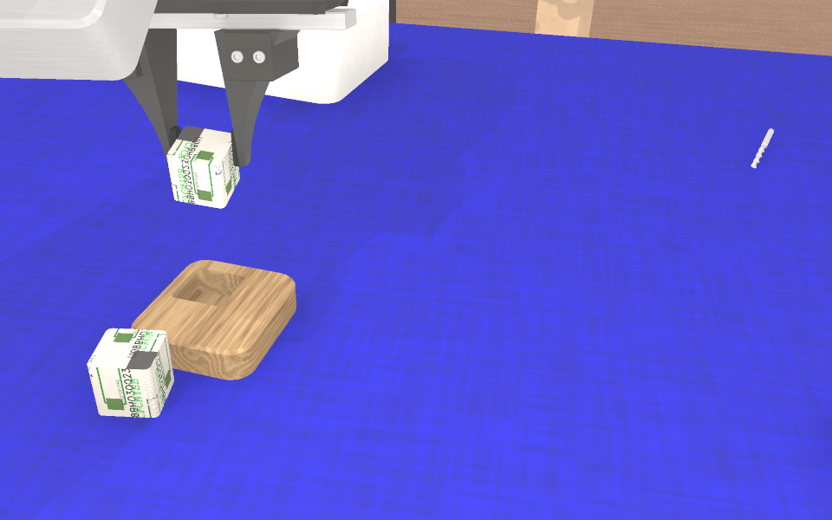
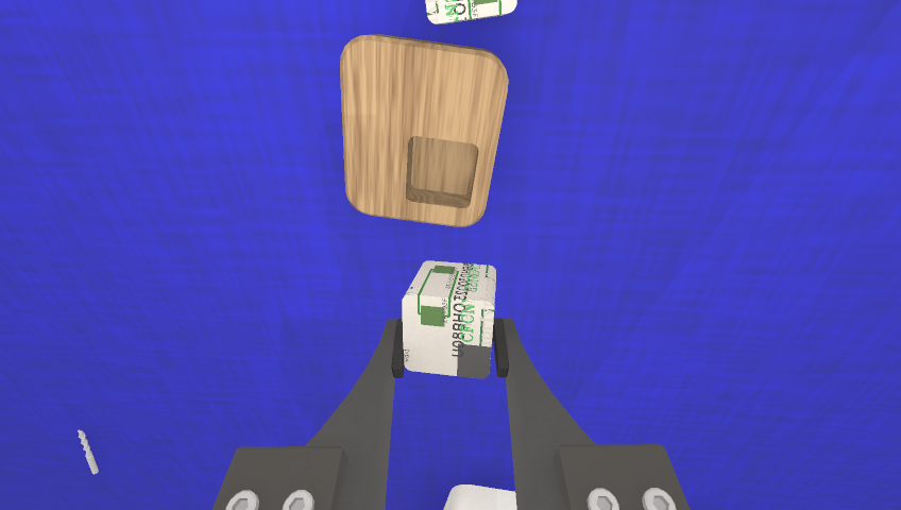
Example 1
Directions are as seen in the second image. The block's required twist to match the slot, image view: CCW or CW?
CW
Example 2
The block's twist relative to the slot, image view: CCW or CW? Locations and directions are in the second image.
CCW
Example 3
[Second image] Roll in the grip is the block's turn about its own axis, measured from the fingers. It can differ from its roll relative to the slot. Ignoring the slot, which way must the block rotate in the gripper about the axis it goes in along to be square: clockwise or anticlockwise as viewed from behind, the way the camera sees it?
anticlockwise
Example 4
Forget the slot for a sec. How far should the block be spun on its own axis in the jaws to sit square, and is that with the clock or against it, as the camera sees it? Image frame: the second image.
2 degrees against the clock
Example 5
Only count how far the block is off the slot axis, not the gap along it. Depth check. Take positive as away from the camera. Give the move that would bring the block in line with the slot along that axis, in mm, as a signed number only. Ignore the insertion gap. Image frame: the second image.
-24.5
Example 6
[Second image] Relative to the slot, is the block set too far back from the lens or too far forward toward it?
Too far back from the lens, 24.5 mm.
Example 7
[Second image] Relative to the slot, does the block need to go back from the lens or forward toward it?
Forward toward the lens, 24.5 mm.
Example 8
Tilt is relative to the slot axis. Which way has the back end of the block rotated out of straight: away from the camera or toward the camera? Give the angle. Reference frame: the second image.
Toward the camera, 11°
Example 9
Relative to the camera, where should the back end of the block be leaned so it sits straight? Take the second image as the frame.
Away from the camera
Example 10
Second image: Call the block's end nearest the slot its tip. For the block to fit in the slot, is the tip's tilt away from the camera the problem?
Yes
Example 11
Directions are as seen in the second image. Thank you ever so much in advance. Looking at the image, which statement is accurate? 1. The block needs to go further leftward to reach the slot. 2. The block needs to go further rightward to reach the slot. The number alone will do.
1
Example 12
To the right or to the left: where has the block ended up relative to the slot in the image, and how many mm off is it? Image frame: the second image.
To the right, 10.2 mm
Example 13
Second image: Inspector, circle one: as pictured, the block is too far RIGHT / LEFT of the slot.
Right
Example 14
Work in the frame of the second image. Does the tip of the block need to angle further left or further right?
Further left
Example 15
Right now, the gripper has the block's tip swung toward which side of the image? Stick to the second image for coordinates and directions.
Right
